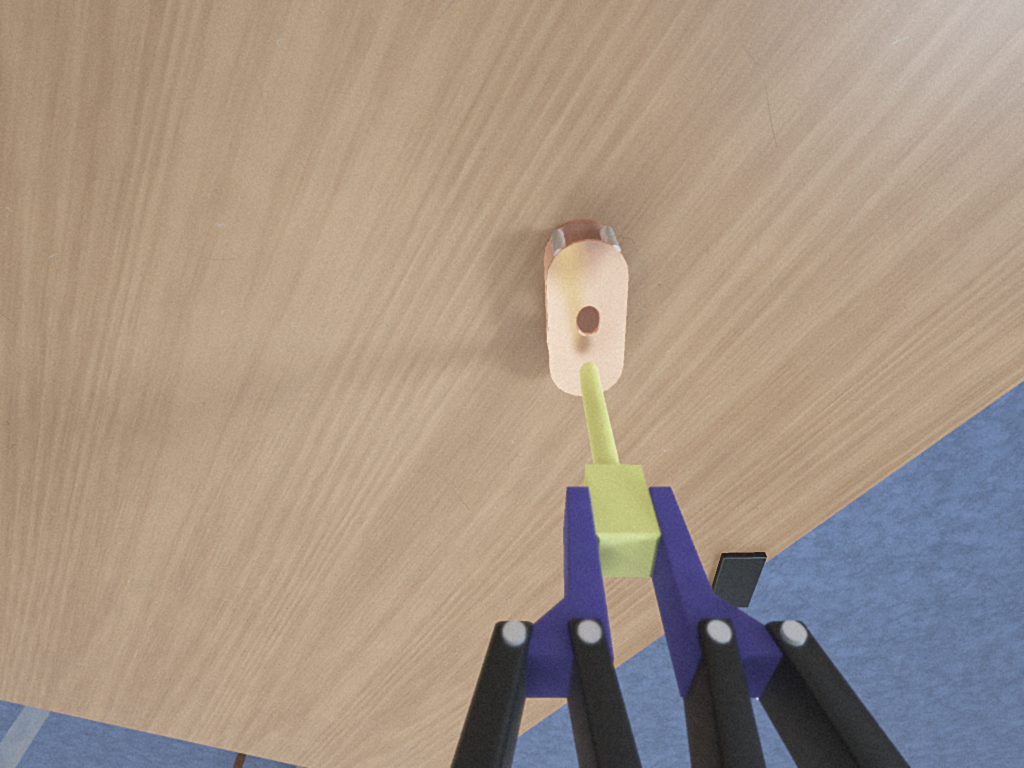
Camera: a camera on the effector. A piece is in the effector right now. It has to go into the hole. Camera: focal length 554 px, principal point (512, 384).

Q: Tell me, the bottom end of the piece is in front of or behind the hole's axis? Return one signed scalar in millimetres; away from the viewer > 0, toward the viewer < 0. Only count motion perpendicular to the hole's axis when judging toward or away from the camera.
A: +16.8
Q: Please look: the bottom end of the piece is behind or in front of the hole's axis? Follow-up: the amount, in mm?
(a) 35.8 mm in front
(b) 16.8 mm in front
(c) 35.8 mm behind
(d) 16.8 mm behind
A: d
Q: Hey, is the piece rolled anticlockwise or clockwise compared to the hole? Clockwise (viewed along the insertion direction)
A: clockwise
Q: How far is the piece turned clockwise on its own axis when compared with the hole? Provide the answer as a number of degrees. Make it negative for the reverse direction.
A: +4.0
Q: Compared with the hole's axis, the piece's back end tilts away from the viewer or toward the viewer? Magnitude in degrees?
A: toward, 4.3°
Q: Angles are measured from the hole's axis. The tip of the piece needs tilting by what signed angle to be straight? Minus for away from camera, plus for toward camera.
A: +4.3°
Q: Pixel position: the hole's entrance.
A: (588, 321)
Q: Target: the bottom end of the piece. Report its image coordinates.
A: (588, 374)
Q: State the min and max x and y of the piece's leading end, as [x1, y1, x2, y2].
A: [578, 361, 597, 386]
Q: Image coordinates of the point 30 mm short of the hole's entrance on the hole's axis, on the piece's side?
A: (598, 364)
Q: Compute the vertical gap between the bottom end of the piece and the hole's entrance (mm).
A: 11.0 mm
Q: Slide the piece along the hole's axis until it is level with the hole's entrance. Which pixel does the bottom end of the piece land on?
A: (585, 358)
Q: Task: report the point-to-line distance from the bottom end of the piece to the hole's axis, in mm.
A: 17.3 mm
